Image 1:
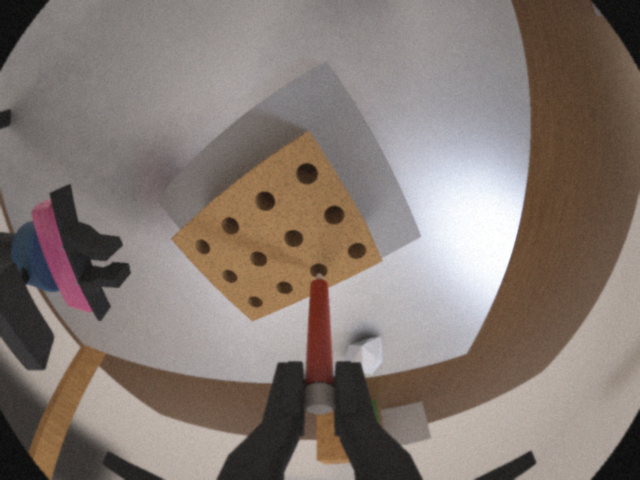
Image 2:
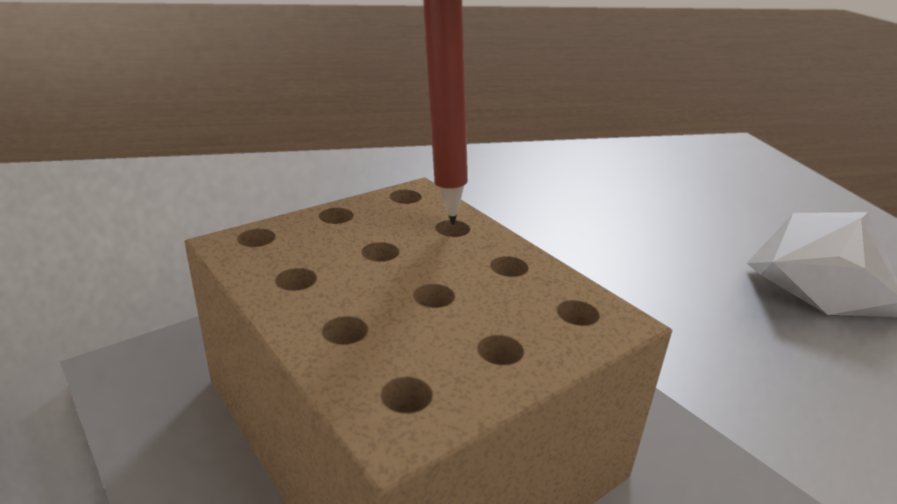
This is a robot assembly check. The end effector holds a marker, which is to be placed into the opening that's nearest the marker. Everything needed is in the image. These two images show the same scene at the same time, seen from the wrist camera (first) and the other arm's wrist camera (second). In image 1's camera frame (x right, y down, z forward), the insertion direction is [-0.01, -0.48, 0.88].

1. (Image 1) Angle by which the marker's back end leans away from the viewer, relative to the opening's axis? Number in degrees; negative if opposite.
-5

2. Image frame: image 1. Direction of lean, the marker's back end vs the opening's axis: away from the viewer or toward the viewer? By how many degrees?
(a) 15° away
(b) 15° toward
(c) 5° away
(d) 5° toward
d

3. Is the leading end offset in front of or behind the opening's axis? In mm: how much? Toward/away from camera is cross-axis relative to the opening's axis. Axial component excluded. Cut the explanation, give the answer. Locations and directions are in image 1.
0 mm
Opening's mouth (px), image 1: (318, 270)
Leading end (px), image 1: (319, 272)
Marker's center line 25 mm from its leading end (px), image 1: (319, 295)
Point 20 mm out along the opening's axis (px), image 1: (318, 291)
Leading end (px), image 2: (453, 224)
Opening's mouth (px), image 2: (452, 228)
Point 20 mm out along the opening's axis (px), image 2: (456, 174)
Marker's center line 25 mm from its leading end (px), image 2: (449, 155)
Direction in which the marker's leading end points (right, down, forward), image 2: [0.04, 0.85, 0.52]
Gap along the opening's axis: 1 mm
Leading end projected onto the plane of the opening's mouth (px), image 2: (452, 227)
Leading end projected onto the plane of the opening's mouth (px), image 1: (319, 271)

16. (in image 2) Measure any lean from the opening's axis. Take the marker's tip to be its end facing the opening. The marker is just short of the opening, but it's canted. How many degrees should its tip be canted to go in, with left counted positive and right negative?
+5°

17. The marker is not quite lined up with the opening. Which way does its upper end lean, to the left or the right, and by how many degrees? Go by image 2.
To the left, 5°

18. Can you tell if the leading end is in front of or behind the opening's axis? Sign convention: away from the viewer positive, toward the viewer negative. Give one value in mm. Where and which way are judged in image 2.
0
